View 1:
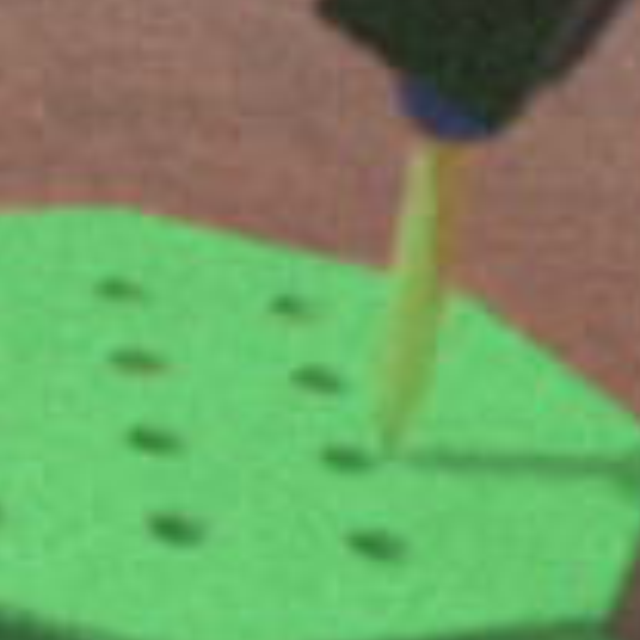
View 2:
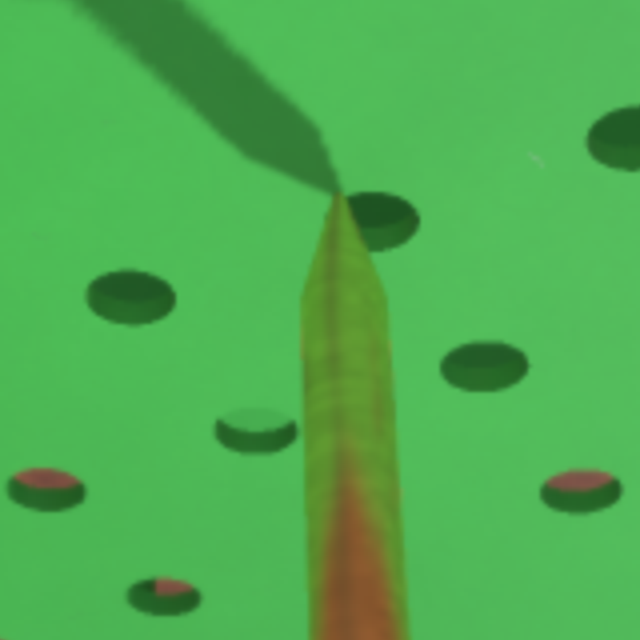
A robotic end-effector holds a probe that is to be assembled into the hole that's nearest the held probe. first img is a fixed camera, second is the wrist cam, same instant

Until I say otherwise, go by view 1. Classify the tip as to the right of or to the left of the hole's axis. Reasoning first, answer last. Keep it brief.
Tip at (385, 458), hole at (350, 459)
Gap along the axis ≈ 0.2 mm
Pushed straight in, it lands at (385, 459)
Its miss has a component of 34.8 px to the right
Scale that way ≈ 11.57 px/mm
Offset = 34.8 / 11.57 = 3.0 mm
=> right
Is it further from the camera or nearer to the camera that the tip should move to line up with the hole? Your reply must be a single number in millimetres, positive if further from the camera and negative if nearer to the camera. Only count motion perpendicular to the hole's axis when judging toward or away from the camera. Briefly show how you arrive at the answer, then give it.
View 1: tip at (385, 458), hole at (350, 459)
View 2: tip at (338, 196), hole at (371, 222)
Let g be the gap along the axis, d the offset away from view 1's camera, and s the offset to the right in view 1
s ≈ 3.0 mm
In view 1 it looks 0.7 mm out along the axis: 0.92 g + 0.4 d = 0.7
In view 2 it looks -1.9 mm across the axis (right is positive): -0.98 d - 0.18 s = -1.9
Solving: g = 0.2 mm, d = 1.4 mm
=> -1.4
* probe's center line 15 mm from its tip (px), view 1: (416, 299)
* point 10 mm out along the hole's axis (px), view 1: (370, 353)
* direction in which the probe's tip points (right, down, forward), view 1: [-0.13, 0.89, 0.44]
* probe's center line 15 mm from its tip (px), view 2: (349, 419)
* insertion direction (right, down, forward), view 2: [0.03, -0.65, 0.76]
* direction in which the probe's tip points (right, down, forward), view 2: [0.02, -0.65, 0.76]
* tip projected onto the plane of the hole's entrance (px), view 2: (338, 194)
